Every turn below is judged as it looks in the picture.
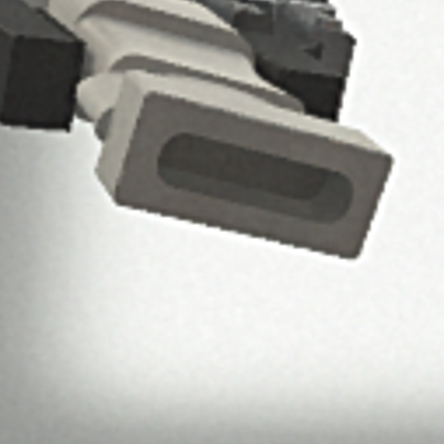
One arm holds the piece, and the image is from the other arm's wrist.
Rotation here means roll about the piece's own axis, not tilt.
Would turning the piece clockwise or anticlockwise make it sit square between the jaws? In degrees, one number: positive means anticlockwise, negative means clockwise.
+7

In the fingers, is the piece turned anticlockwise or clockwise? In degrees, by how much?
Clockwise, 7 degrees

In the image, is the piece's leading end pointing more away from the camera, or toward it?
Toward
